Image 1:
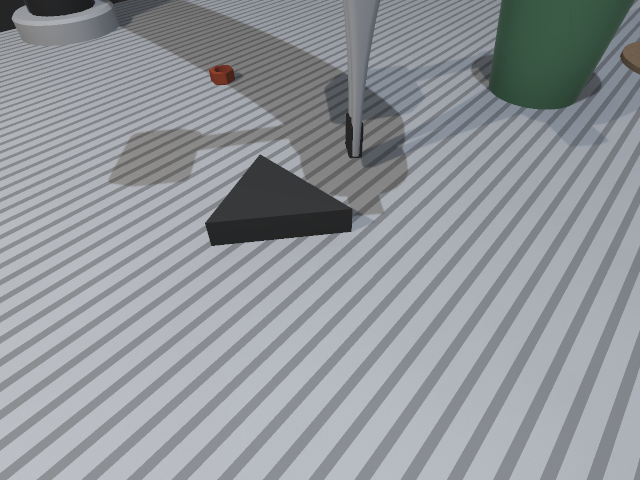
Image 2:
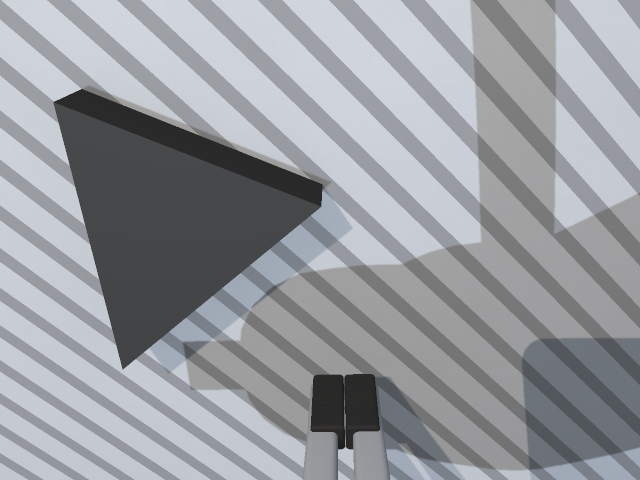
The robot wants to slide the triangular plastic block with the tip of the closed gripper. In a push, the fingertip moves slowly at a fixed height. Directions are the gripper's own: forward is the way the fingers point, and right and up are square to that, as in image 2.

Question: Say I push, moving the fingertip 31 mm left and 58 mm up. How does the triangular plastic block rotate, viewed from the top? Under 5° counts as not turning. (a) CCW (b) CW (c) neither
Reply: a
